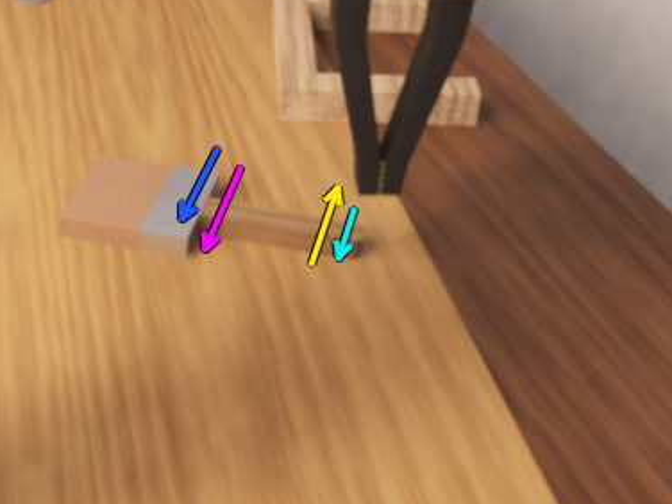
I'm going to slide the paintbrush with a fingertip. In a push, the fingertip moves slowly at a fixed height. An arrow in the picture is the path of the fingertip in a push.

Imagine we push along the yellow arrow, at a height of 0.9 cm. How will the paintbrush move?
It slides, and turns counterclockwise by about 35° (seen from above).
